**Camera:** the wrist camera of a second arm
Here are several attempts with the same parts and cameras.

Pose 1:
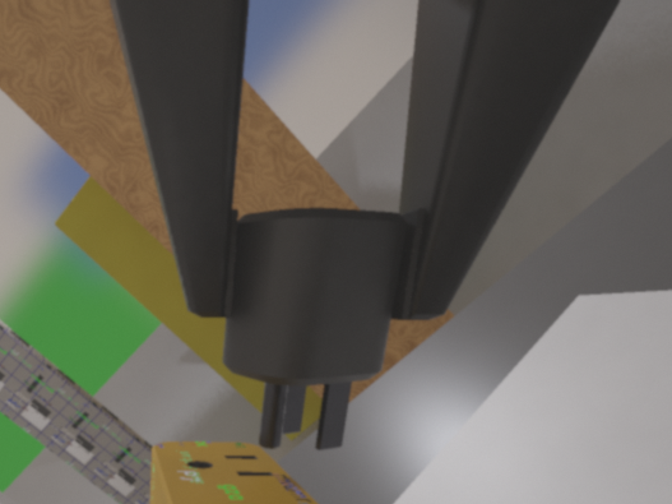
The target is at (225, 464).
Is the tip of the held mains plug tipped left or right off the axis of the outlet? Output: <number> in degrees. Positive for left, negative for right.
1

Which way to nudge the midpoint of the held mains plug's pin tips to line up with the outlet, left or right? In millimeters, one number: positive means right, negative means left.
-13.8
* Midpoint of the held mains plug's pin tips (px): (289, 443)
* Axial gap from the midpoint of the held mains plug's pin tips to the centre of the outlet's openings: 5.4 mm

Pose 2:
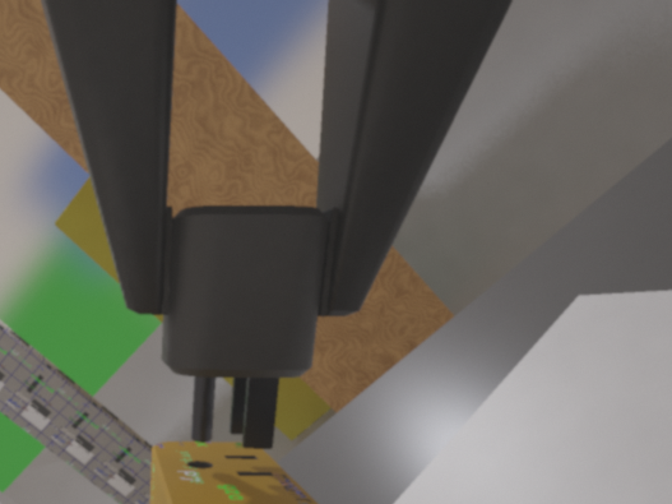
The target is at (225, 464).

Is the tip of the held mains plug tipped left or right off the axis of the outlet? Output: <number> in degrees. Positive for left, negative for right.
0

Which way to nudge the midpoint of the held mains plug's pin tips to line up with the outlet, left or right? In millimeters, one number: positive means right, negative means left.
0.0
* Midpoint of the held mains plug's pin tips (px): (227, 440)
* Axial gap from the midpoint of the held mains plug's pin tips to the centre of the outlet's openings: 5.8 mm

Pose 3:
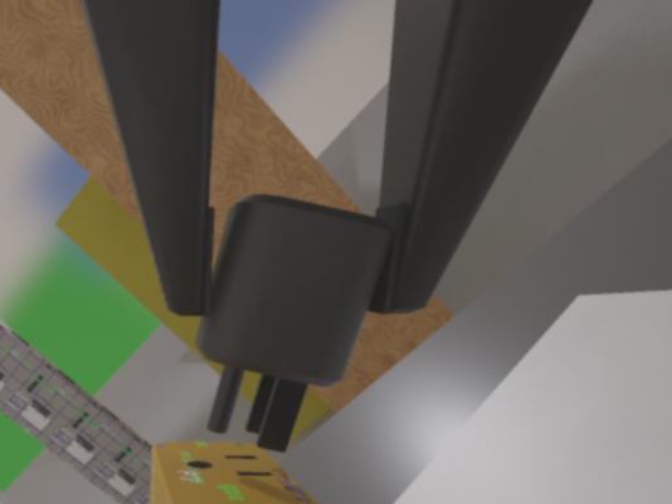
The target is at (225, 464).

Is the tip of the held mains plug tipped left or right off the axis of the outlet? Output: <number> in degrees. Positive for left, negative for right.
12

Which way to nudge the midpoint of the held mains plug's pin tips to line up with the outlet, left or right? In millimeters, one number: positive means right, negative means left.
-3.1
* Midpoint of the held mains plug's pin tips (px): (241, 436)
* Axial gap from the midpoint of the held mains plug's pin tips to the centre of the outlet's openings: 6.8 mm

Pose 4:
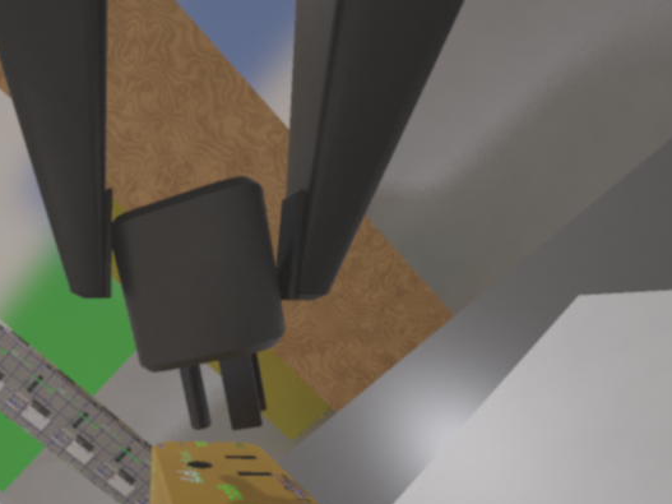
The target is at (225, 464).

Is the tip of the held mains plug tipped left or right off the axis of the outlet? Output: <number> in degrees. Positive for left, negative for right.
-15

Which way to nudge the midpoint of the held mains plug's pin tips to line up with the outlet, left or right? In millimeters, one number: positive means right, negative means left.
0.2
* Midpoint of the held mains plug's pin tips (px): (227, 423)
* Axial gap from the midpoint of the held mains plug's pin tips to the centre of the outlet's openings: 9.8 mm

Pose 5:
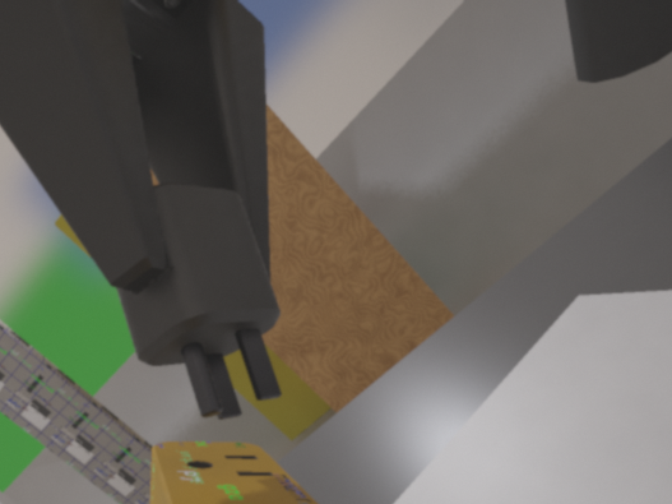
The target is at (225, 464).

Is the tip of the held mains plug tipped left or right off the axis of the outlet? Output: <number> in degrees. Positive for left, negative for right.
-21

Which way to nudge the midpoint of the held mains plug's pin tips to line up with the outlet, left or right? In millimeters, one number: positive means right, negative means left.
-0.8
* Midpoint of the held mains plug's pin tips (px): (232, 411)
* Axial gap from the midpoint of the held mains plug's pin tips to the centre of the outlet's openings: 13.3 mm

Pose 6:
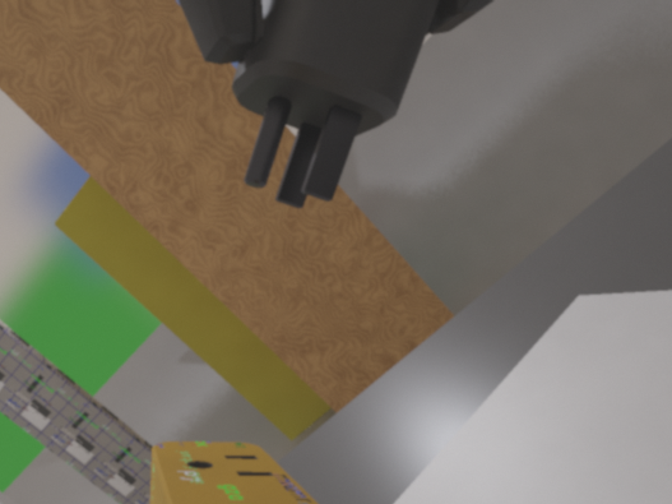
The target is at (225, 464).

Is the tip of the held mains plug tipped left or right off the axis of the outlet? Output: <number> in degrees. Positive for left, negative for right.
14

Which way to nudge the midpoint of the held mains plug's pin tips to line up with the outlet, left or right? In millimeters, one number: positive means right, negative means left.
-6.8
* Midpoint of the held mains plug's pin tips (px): (279, 193)
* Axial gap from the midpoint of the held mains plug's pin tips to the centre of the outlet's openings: 58.1 mm

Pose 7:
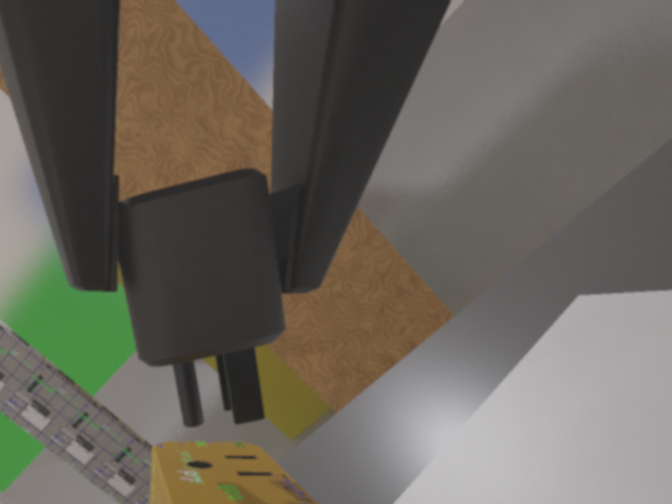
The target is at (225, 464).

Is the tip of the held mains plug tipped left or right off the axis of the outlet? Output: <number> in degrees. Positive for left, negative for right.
-13

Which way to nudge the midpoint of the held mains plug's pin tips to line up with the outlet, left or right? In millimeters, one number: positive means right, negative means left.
1.8
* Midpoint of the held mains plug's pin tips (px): (220, 419)
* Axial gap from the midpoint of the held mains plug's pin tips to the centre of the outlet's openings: 10.9 mm

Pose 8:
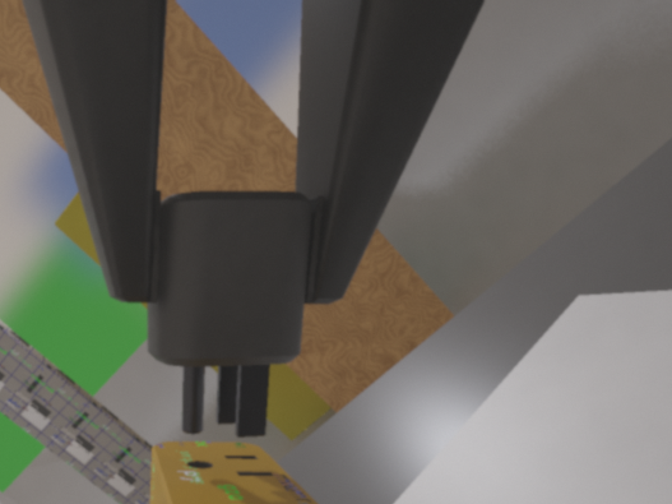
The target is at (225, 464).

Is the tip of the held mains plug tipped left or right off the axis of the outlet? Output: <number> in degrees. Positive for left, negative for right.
-2

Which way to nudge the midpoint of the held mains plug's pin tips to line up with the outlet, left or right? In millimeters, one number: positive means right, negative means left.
2.3
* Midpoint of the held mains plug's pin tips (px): (217, 430)
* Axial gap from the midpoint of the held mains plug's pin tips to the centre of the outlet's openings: 8.2 mm
